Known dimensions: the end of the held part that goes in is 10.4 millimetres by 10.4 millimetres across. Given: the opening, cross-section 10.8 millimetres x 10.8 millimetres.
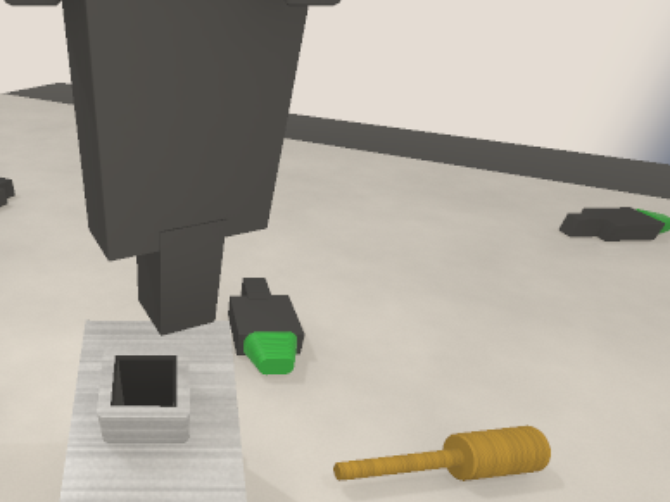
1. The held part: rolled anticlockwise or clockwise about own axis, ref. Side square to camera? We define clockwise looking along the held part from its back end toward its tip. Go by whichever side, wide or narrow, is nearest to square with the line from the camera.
anticlockwise
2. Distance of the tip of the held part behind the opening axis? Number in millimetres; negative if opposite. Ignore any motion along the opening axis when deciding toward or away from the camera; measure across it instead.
+8.4
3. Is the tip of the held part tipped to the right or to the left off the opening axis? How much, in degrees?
1.2° left
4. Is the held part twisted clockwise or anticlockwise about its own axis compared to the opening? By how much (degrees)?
23.4° anticlockwise
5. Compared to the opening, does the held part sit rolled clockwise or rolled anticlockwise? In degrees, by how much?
23.4° anticlockwise
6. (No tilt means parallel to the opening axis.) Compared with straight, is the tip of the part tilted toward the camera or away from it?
The tip is tilted 6.8° toward the camera.
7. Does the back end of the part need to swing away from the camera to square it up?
No
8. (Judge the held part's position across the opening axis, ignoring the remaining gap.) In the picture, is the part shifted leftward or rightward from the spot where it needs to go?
It's shifted rightward.
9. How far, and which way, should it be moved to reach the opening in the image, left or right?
5.9 mm left
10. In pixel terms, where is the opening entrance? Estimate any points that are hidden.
[144, 380]
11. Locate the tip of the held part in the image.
[175, 312]
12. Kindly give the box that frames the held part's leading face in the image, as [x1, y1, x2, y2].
[140, 291, 212, 336]
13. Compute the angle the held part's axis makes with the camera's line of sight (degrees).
52.4
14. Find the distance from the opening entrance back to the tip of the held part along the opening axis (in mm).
8.8
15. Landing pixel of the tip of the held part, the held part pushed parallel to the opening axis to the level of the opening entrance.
[175, 345]
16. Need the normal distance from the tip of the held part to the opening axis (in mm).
10.3
